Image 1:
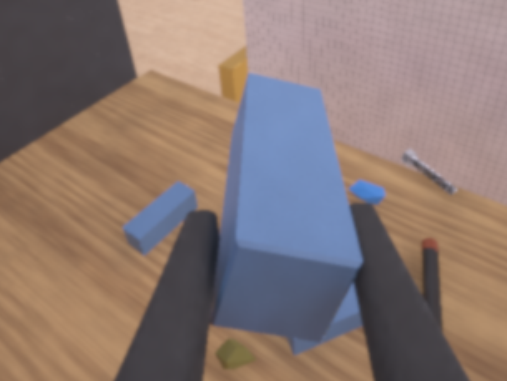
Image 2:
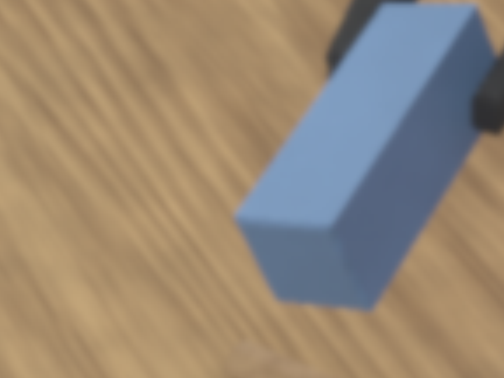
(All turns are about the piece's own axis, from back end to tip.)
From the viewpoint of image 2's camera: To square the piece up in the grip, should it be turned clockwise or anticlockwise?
clockwise
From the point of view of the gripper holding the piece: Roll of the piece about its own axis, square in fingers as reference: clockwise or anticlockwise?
clockwise
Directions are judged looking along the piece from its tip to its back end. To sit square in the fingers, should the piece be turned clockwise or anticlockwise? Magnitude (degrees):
clockwise, 18°
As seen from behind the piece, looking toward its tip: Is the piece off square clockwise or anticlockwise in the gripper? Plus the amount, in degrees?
clockwise, 18°
